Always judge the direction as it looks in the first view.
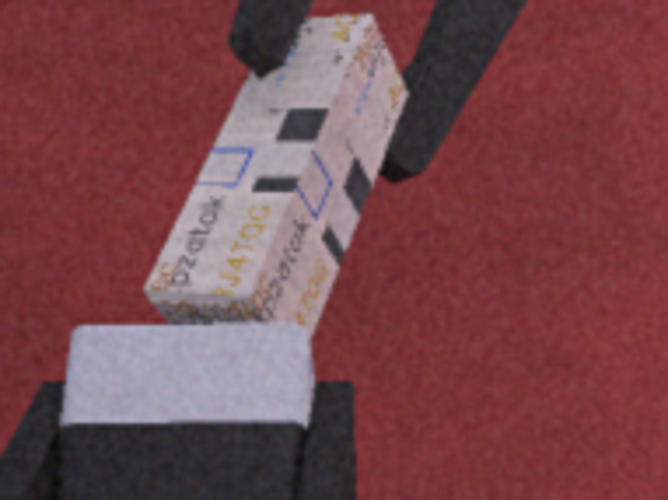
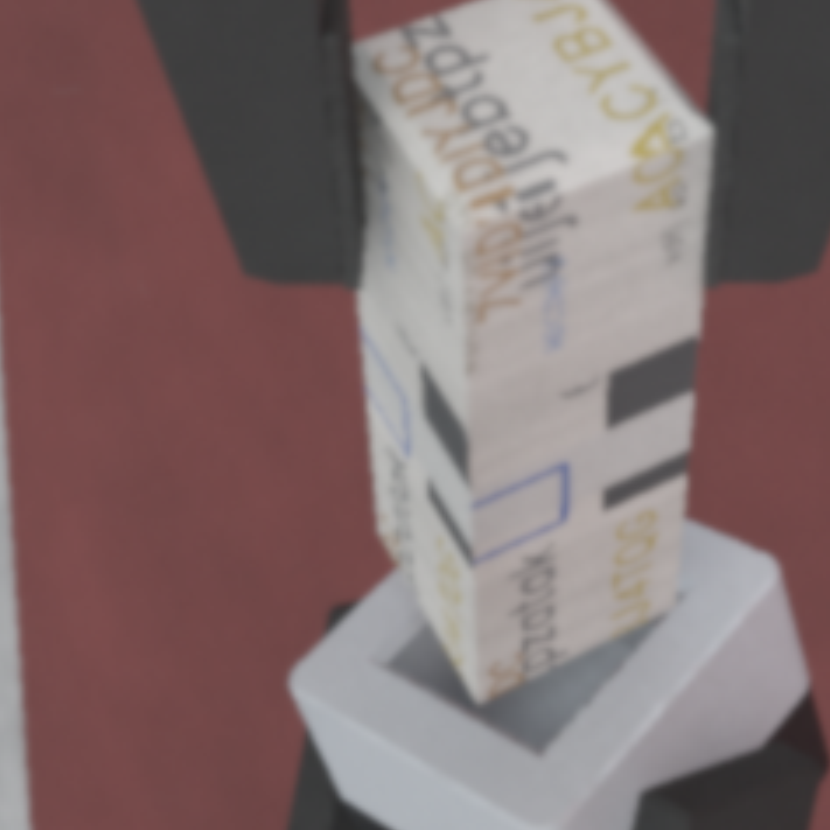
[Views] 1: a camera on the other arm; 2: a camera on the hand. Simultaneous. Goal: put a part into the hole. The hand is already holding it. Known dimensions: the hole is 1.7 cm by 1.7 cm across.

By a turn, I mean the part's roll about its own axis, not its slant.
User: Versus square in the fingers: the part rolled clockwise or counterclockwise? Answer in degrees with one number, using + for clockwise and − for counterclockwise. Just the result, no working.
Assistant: 28

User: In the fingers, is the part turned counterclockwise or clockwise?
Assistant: Clockwise
